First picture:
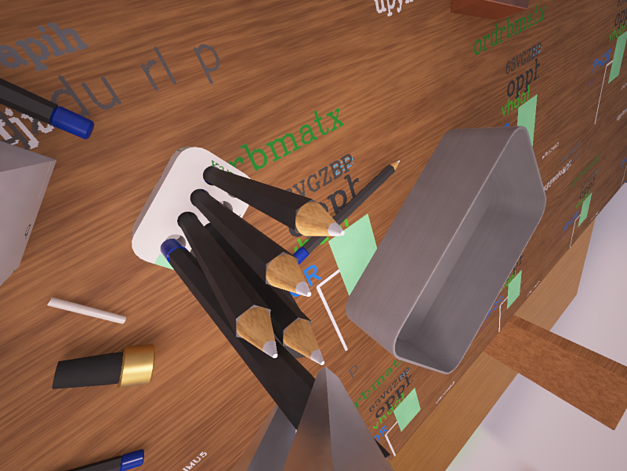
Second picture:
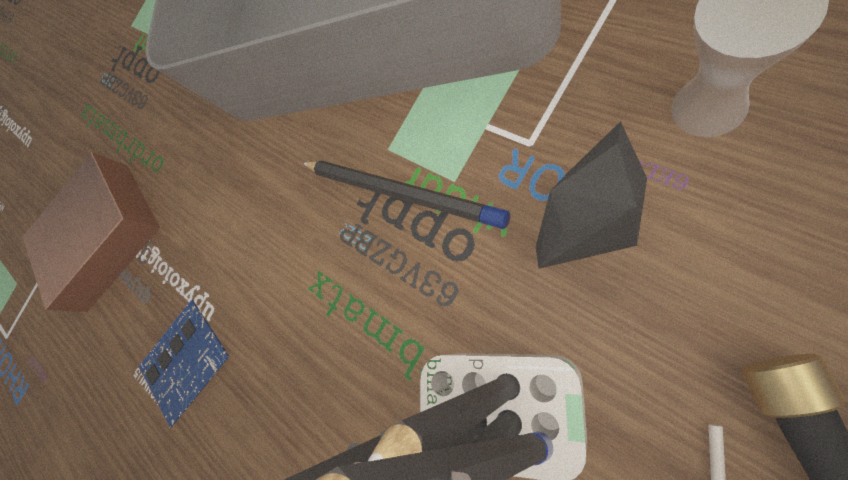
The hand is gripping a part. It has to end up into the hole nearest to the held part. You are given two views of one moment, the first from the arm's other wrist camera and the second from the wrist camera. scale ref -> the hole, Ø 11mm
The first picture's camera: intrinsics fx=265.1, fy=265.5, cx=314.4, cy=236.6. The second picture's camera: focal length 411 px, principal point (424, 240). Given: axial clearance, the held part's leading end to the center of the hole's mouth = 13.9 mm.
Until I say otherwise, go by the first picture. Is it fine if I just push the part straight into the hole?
No. Tilt the part's back end 9° to the left and 4° nearer to the camera, pivoting on its leading end. Shift the part 2.8 mm to the right and 3.4 mm further from the camera. Then slide it straight in.
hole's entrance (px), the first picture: (175, 243)
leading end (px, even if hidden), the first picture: (170, 247)
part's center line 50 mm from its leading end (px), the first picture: (207, 289)
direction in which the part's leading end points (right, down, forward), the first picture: [-0.66, -0.30, 0.69]
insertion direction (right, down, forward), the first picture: [-0.53, -0.28, 0.80]
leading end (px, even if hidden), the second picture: (539, 446)
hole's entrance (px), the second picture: (545, 426)
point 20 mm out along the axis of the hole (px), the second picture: (539, 437)
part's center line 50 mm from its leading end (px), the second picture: (507, 457)
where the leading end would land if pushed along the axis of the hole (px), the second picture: (543, 438)
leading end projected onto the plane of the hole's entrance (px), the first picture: (168, 239)
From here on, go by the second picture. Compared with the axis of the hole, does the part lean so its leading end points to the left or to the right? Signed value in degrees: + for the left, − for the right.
-3
